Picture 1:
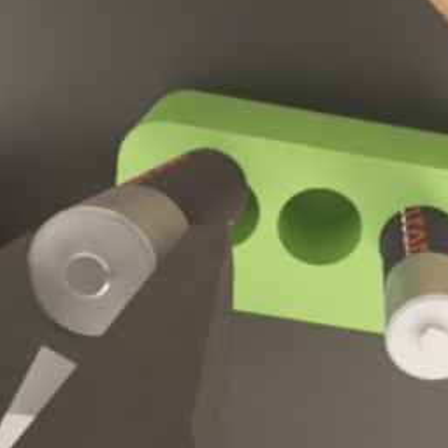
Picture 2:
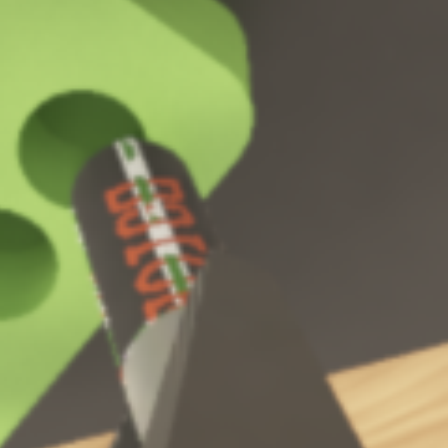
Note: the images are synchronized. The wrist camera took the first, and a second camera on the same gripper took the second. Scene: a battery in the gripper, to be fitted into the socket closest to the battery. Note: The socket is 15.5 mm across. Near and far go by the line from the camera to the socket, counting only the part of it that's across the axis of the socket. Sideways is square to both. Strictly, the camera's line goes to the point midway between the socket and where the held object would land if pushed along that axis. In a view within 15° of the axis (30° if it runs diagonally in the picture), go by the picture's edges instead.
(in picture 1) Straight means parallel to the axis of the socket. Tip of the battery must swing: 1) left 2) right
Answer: 1

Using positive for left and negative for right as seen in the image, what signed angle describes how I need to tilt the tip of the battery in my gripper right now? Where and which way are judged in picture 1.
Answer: 8°

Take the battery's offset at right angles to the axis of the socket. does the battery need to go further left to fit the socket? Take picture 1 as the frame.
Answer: no

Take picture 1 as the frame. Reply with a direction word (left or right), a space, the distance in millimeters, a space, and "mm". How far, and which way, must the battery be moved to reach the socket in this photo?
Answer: right 3.0 mm

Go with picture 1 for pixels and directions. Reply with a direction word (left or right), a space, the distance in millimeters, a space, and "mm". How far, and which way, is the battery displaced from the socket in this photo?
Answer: left 3.0 mm

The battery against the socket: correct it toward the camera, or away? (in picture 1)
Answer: away

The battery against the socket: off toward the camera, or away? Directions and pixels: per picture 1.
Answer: toward the camera

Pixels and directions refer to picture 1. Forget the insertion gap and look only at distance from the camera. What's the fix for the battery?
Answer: Move it away from the camera.

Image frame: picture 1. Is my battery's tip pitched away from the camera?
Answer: Yes.

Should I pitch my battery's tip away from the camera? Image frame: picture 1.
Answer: No.

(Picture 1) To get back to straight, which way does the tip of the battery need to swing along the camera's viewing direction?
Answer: Toward the camera
